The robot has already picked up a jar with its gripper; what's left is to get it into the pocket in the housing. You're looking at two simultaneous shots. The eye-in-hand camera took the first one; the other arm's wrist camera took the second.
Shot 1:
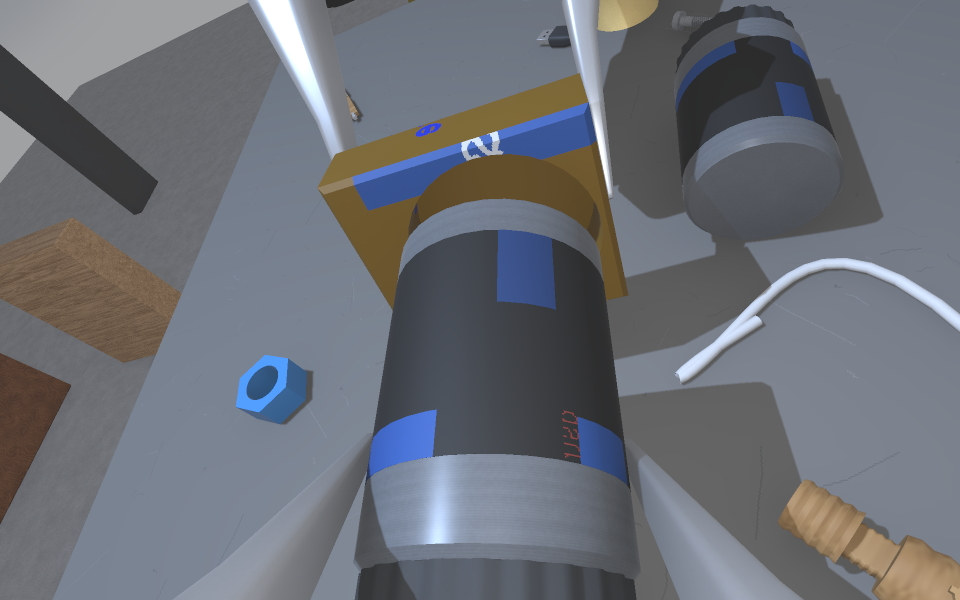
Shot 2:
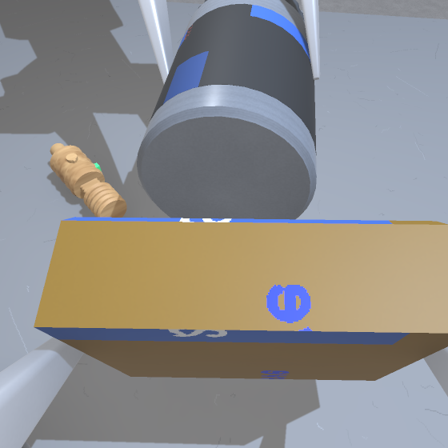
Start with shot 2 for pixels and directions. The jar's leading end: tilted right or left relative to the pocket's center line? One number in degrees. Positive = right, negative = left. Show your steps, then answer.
Leading end at (225, 186)
50 mm back along its center line: (240, 98)
If it were straight, that would be at (230, 76)
The difference has a component of 10.9 px right
At about 2.54 px/mm, that's 10.9 / 2.54 = 4.3 mm
Its rear end leans asin(4.3 / 50) = 5° that way, so its leading end points left
Answer: -5
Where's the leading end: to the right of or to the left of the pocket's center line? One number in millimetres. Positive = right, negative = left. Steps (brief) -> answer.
Leading end at (225, 186), pocket at (229, 273)
Gap along the axis ≈ 26.2 mm
Pushed straight in, it lands at (221, 260)
Its miss has a component of 8.5 px left
Scale that way ≈ 3.24 px/mm
Offset = 8.5 / 3.24 = 2.6 mm
Answer: -2.6
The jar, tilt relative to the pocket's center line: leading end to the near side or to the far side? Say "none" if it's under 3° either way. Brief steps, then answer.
Leading end at (225, 186)
50 mm back along its center line: (240, 98)
If it were straight, that would be at (230, 76)
The difference has a component of 19.4 px to the far side
At about 1.89 px/mm, that's 19.4 / 1.89 = 10.3 mm
Its rear end leans asin(10.3 / 50) = 12° that way, so its leading end points to the near side
Answer: Near side
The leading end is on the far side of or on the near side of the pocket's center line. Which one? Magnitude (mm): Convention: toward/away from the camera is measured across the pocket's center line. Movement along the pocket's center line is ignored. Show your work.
Shot 2: leading end at (225, 186), pocket at (229, 273)
Shot 1: leading end at (500, 266), pocket at (504, 244)
Let g be the gap along the axis, d the offset away from shot 2's camera, and s the offset to the right in shot 2
s ≈ -2.6 mm
In shot 2 it looks 28.1 mm out along the axis: 0.94 g - 0.35 d = 28.1
In shot 1 it looks 6.7 mm out along the axis: 0.58 g + 0.76 d + 0.3 s = 6.7
Solving: g = 26.1 mm, d = -10.1 mm
Answer: Near side, 10.1 mm
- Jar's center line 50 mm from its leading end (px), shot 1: (497, 424)
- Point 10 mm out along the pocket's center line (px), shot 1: (504, 261)
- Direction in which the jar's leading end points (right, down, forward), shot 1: [0.03, -0.82, 0.58]
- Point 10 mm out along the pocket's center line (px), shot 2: (230, 244)
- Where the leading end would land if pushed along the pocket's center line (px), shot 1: (500, 219)
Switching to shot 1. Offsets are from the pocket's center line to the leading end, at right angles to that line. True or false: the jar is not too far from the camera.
True
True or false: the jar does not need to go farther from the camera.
False
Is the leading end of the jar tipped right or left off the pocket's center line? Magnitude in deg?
0°
